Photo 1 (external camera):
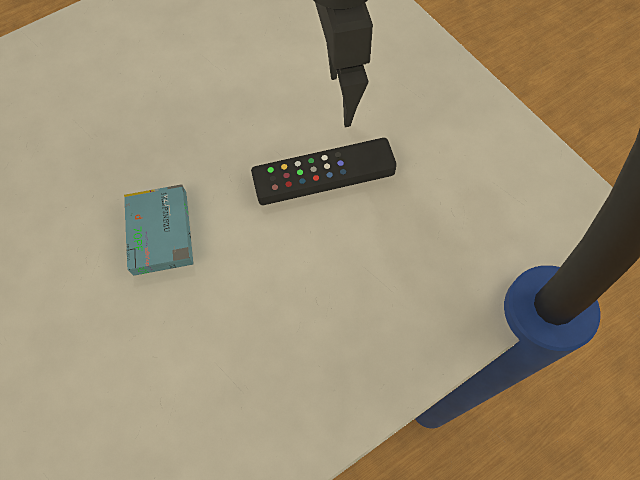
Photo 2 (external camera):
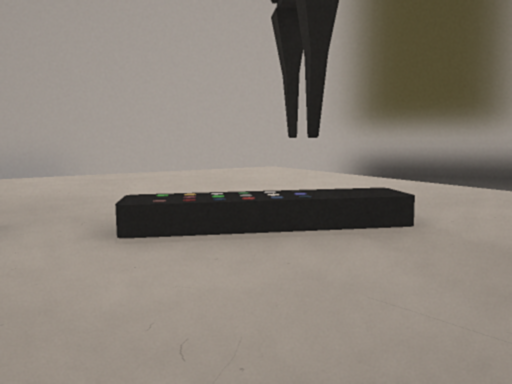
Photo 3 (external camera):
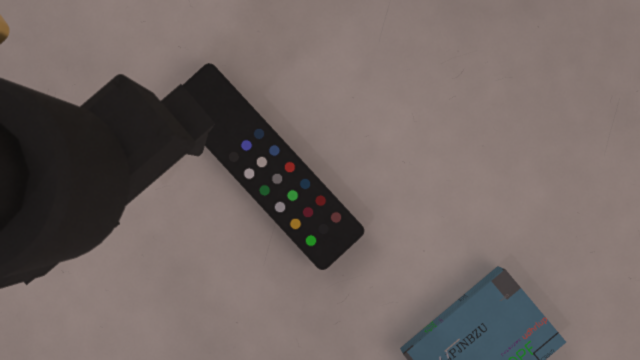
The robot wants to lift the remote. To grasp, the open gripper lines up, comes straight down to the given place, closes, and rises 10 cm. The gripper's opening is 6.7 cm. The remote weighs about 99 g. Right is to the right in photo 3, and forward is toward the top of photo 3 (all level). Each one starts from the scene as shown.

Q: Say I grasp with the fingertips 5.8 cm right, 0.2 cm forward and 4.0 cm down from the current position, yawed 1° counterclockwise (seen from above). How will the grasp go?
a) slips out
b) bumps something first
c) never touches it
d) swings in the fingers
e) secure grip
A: b

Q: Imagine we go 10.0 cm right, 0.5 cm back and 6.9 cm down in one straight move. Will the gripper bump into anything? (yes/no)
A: yes

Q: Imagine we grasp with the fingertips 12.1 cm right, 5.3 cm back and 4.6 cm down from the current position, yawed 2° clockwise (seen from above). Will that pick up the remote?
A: No

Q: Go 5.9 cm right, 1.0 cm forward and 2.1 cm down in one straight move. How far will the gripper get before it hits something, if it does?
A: All the way

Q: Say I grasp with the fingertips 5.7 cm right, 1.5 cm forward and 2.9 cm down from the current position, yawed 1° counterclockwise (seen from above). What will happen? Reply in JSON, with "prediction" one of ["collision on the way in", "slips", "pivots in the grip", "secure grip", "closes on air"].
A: {"prediction": "closes on air"}

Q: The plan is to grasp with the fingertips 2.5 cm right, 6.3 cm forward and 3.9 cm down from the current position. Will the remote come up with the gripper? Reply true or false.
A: true
